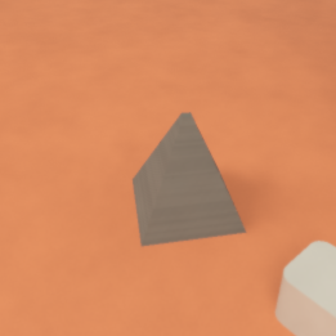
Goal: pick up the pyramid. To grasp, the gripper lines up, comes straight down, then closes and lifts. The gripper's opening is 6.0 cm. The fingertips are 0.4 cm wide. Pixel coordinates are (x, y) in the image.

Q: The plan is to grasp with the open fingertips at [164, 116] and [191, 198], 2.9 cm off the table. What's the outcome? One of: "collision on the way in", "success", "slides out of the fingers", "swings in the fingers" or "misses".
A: success
